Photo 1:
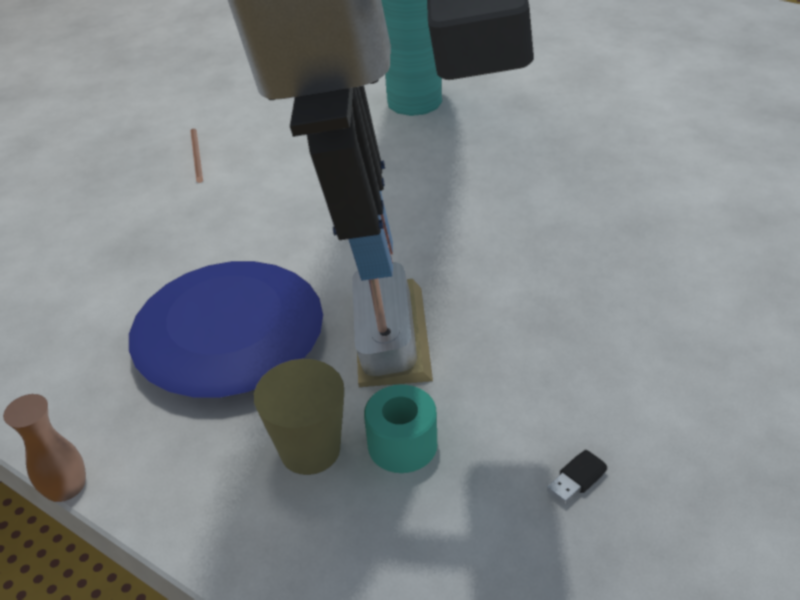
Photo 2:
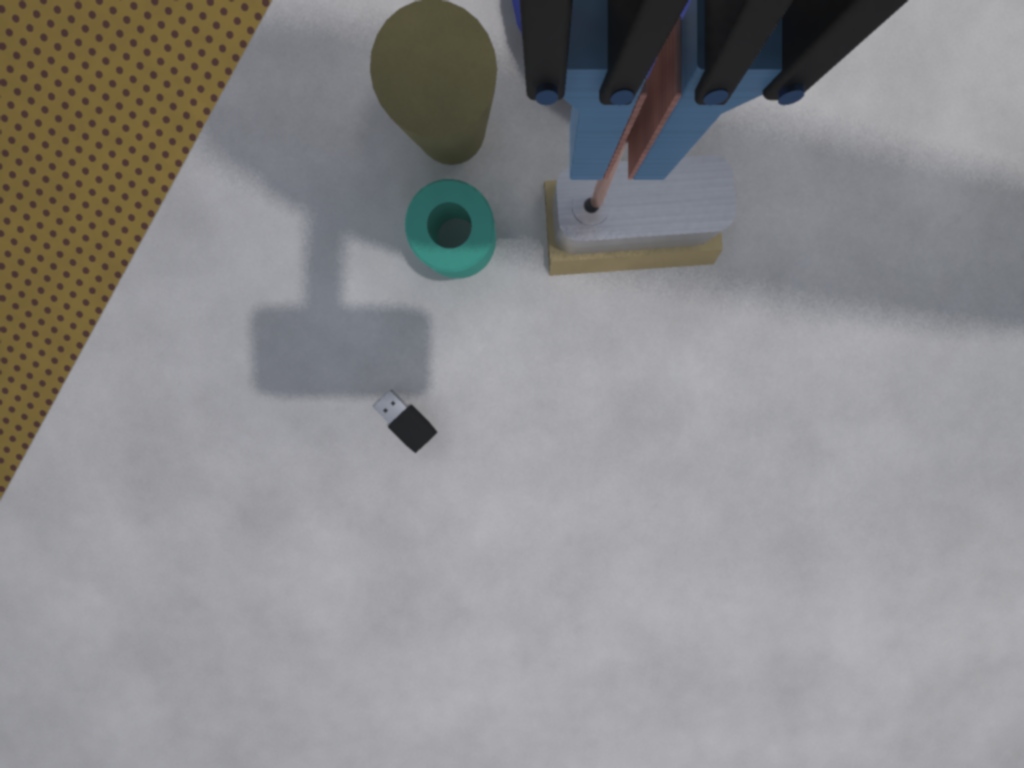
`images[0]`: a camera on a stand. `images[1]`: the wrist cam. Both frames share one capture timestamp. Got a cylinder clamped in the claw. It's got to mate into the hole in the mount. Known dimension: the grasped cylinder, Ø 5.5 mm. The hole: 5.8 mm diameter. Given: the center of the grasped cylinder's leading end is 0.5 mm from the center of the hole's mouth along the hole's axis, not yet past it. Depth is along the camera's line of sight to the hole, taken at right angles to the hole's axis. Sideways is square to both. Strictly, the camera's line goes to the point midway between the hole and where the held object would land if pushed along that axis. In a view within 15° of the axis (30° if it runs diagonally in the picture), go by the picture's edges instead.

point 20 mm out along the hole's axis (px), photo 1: [378, 307]
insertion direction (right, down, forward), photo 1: [0.18, 0.71, 0.67]
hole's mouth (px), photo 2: [591, 205]
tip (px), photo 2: [597, 201]
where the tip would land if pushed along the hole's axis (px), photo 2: [596, 201]
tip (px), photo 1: [382, 328]
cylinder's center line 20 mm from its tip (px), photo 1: [378, 305]
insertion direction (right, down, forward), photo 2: [0.00, 0.00, 1.00]
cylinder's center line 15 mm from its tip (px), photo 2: [601, 188]
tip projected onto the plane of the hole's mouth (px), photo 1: [382, 329]
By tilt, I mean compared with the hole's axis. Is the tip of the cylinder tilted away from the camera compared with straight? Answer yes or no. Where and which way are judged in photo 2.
yes
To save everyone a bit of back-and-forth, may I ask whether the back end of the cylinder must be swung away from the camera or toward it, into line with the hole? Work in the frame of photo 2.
Away
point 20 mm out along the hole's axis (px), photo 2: [601, 183]
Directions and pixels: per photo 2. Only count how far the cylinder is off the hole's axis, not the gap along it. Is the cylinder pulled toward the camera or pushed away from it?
pushed
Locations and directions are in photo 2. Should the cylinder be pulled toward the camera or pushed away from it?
pulled
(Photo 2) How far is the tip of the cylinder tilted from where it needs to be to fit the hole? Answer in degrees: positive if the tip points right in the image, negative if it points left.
+2°
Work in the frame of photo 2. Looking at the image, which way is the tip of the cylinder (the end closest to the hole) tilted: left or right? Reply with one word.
right
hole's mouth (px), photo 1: [385, 331]
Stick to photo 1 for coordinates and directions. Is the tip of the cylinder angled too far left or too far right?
Too far left
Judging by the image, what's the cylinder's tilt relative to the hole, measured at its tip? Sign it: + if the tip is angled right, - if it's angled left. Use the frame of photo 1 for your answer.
-4°
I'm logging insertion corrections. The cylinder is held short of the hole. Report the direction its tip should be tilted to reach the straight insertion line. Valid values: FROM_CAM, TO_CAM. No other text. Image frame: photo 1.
TO_CAM
